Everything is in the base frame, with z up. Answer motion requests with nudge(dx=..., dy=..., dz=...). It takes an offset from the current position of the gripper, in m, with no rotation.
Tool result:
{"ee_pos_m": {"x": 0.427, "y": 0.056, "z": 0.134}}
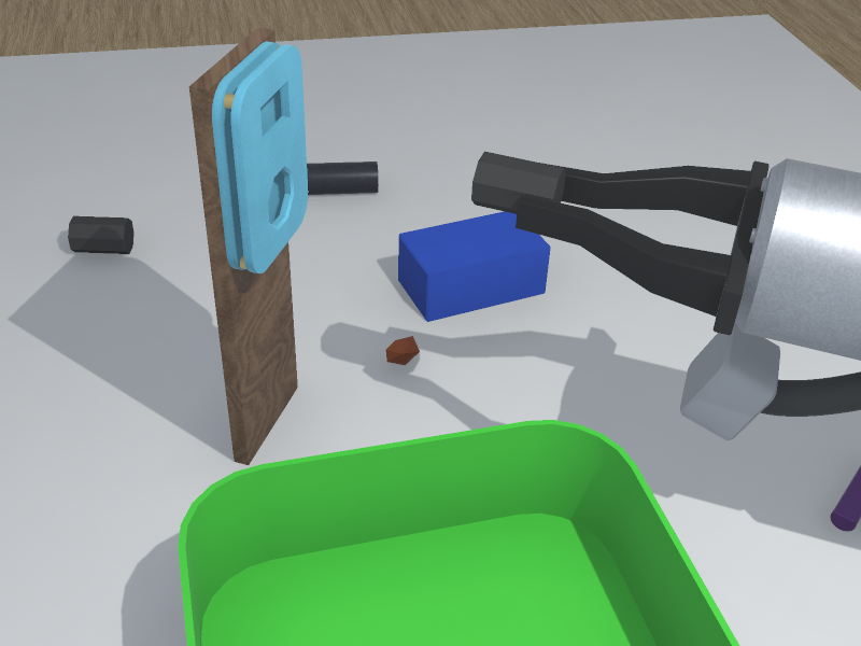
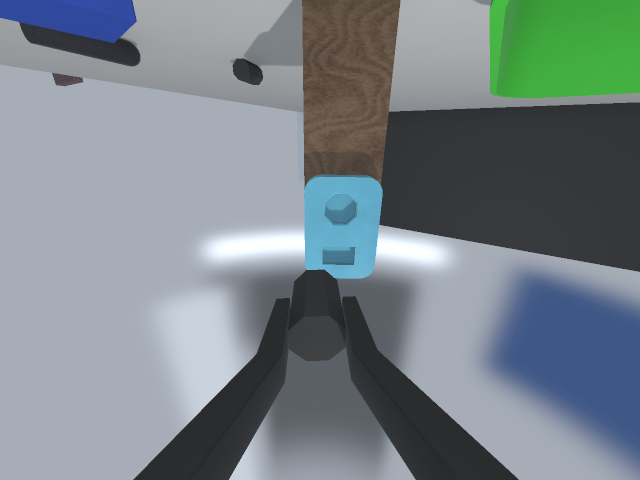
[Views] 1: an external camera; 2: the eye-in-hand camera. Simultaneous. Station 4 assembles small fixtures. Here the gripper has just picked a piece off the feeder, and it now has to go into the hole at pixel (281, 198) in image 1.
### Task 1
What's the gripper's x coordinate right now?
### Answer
0.427
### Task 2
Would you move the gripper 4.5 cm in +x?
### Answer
nudge(dx=0.045, dy=0.000, dz=0.000)
